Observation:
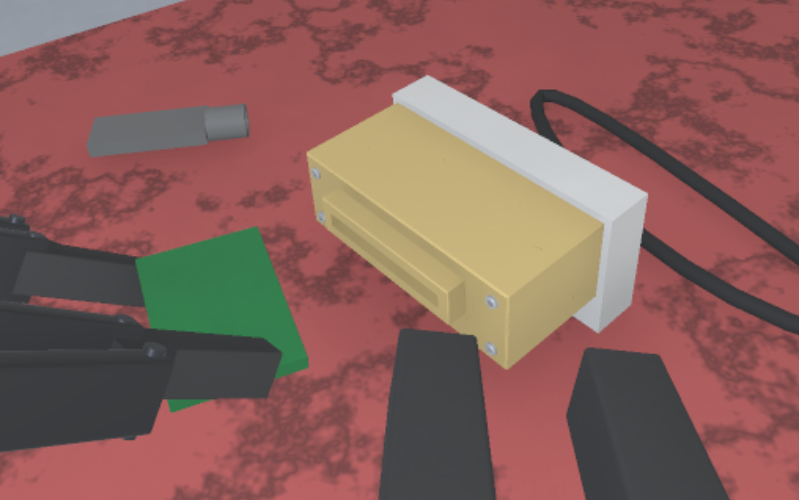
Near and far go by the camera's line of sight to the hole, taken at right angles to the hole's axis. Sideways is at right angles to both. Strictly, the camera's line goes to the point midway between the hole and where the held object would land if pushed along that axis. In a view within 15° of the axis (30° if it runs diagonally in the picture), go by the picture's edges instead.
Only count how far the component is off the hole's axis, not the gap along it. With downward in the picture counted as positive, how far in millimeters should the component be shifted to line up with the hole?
+7.6 mm

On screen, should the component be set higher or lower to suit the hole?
lower

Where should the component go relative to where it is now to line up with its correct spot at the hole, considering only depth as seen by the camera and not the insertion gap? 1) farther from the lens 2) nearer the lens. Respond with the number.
1

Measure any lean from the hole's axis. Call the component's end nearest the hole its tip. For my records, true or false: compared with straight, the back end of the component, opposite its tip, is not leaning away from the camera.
False

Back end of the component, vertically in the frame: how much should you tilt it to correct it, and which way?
16°, down

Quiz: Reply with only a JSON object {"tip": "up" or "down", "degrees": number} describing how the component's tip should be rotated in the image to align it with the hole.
{"tip": "up", "degrees": 16}

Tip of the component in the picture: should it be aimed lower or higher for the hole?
higher
